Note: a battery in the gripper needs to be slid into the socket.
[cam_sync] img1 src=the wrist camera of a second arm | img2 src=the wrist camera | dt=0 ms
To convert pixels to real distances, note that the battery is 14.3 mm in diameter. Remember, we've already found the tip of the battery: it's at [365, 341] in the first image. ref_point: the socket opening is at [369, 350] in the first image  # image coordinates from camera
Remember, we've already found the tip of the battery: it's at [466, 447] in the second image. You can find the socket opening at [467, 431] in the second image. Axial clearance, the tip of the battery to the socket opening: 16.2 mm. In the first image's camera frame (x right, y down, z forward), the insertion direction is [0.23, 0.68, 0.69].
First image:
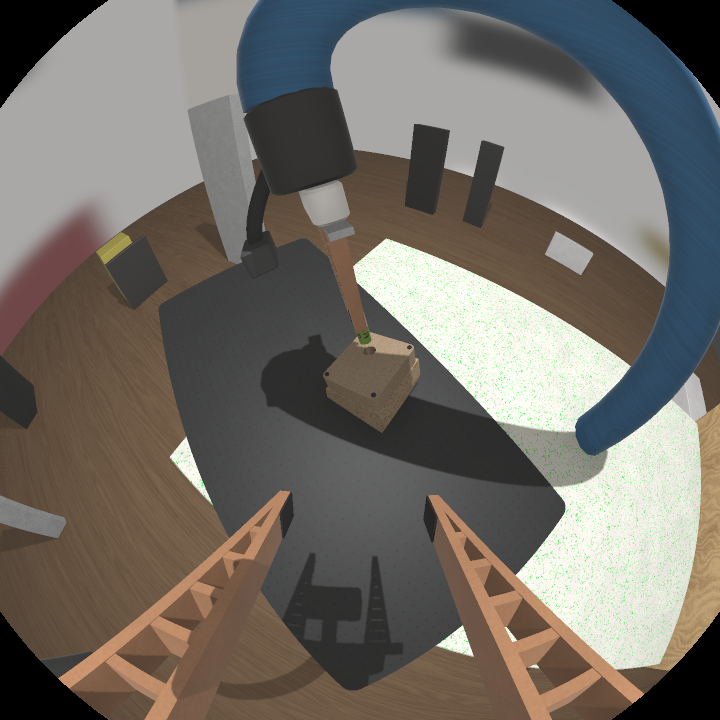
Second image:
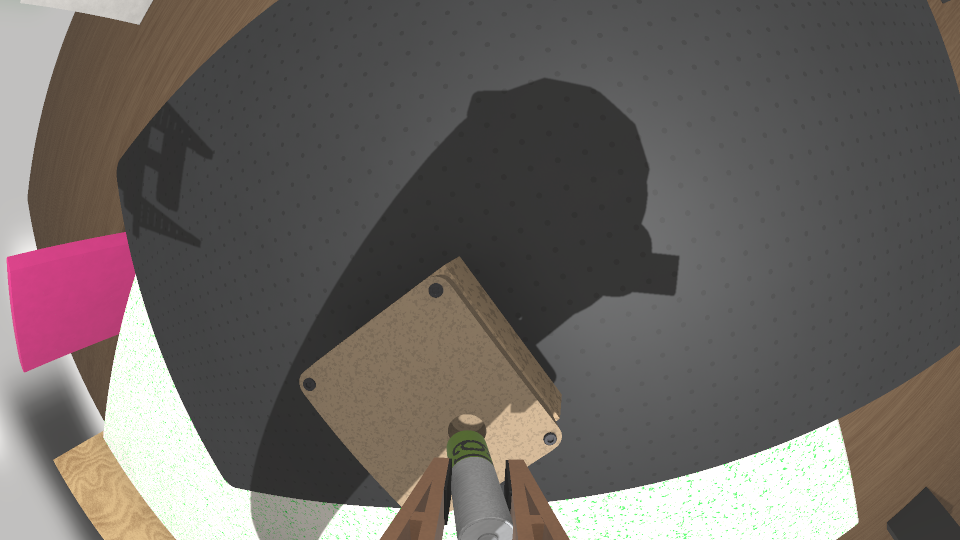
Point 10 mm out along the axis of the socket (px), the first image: [367, 344]
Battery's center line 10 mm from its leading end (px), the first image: [363, 334]
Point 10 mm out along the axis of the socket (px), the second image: [466, 442]
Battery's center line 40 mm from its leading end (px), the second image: [481, 515]
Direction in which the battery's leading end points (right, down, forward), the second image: [-0.13, -0.03, 0.99]
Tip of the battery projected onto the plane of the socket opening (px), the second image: [467, 428]
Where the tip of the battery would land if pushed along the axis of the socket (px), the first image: [368, 351]
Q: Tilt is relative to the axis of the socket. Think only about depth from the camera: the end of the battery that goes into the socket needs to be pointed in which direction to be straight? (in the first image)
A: Away from the camera
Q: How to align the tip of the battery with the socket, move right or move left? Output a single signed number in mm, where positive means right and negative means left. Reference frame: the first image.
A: 1
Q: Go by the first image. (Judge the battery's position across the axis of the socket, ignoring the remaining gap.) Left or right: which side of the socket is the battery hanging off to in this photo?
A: left
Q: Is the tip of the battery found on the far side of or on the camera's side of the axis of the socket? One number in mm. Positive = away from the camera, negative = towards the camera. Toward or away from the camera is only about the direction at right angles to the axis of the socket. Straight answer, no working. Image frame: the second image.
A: -1
